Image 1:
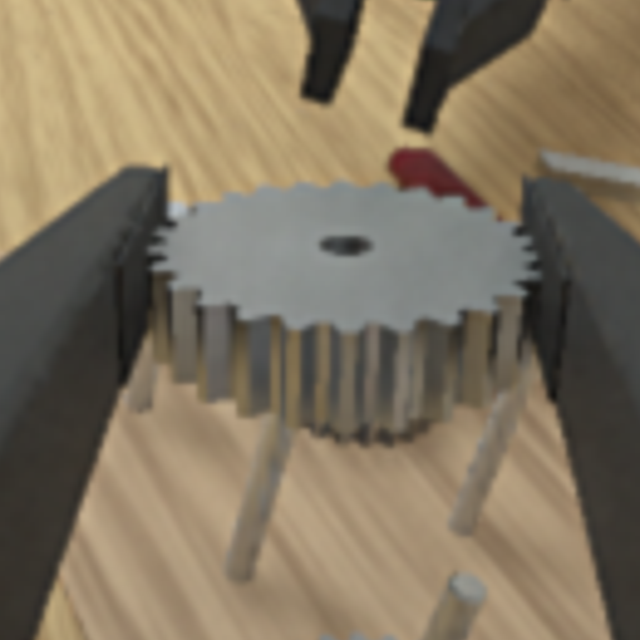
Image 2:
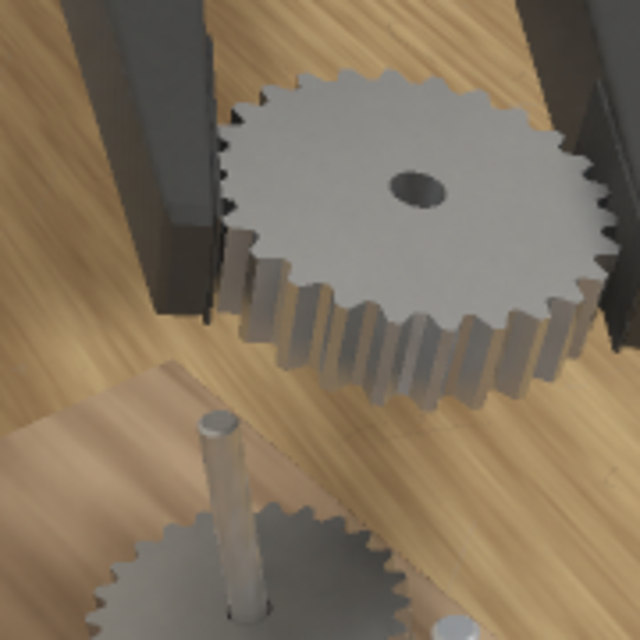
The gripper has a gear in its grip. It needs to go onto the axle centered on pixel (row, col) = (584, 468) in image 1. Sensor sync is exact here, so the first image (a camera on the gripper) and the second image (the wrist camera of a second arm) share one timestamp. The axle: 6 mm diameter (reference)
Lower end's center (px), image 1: [342, 334]
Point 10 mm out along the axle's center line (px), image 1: [491, 533]
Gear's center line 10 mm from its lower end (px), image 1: [345, 264]
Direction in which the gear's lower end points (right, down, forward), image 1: [0.00, 0.94, 0.34]
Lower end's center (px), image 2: [399, 271]
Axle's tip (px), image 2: [217, 420]
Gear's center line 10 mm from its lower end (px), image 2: [413, 207]
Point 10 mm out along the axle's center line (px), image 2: [208, 363]
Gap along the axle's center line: 29.3 mm
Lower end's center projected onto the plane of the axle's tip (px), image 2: [411, 449]
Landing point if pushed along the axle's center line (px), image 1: [292, 499]

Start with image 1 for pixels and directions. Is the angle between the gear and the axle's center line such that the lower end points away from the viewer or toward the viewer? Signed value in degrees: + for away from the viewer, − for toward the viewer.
-3

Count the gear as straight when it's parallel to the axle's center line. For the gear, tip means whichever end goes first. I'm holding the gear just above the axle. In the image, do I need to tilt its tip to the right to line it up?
No

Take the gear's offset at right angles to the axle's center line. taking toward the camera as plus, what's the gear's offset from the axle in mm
-4.6 mm

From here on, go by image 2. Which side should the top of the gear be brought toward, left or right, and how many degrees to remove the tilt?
Left, 12°
